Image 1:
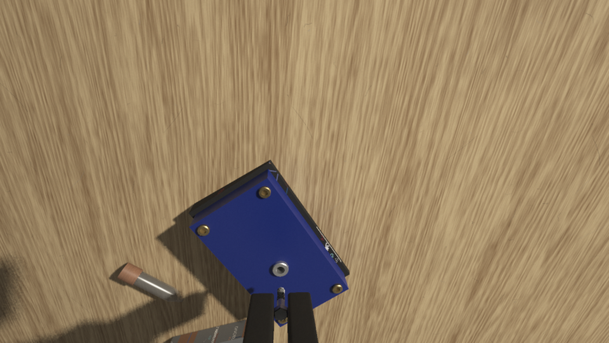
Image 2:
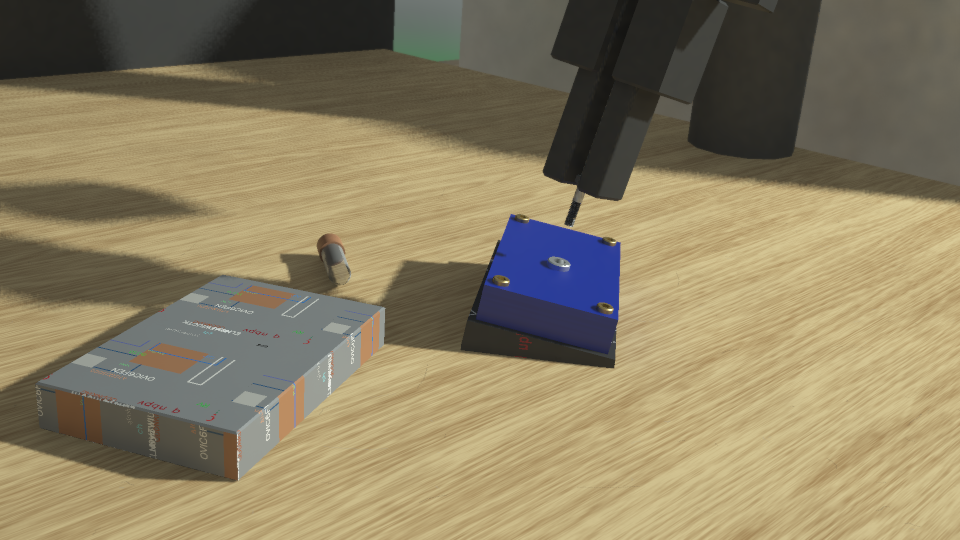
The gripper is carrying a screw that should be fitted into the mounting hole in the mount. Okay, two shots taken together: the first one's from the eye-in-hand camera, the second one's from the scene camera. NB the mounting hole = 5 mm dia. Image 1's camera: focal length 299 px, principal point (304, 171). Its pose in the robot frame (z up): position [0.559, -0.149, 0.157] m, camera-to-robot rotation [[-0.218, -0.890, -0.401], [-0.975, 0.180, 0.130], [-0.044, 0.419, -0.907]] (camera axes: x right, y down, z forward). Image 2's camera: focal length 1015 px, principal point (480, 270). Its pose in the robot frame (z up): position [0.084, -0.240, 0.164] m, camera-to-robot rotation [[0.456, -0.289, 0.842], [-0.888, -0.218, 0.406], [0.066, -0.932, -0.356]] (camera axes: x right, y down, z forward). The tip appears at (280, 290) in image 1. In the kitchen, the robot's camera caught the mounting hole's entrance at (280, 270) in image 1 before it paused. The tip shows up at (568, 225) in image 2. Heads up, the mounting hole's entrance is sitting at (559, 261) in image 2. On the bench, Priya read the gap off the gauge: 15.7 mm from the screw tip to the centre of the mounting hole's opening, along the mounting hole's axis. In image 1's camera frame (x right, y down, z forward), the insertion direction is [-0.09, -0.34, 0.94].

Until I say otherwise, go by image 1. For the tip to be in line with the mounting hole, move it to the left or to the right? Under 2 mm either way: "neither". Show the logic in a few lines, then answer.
Tip at (280, 290), mounting hole at (280, 270)
Gap along the axis ≈ 15.7 mm
Pushed straight in, it lands at (280, 271)
Its miss has a component of 0.1 px to the right
Scale that way ≈ 1.74 px/mm
Offset = 0.1 / 1.74 = 0.1 mm
Answer: neither
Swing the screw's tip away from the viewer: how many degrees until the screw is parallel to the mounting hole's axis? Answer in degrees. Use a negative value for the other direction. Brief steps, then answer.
Tip at (280, 290)
20 mm back along its center line: (280, 314)
If it were straight, that would be at (281, 321)
The difference has a component of 5.9 px toward the viewer
At about 1.66 px/mm, that's 5.9 / 1.66 = 3.6 mm
Its rear end leans asin(3.6 / 20) = 10° that way, so its tip points away from the viewer
Answer: -10
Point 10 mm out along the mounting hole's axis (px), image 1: (280, 282)
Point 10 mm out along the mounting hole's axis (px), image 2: (565, 238)
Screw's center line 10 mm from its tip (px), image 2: (576, 201)
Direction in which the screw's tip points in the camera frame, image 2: [-0.32, 0.92, 0.22]
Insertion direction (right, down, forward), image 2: [-0.22, 0.90, 0.37]
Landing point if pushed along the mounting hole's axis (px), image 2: (558, 261)
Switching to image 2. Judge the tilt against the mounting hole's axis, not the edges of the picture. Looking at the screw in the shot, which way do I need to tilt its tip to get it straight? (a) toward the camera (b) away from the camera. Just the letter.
b
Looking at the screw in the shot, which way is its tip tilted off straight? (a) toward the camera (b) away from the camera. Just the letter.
a
